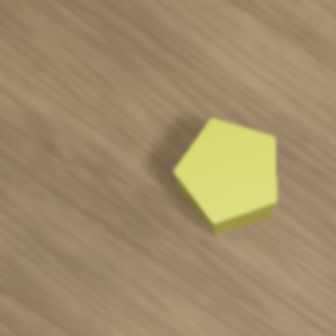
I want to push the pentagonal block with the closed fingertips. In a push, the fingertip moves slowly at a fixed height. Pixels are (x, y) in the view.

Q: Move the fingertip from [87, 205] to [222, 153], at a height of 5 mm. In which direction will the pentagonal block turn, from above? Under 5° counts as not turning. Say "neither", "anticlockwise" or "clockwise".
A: clockwise
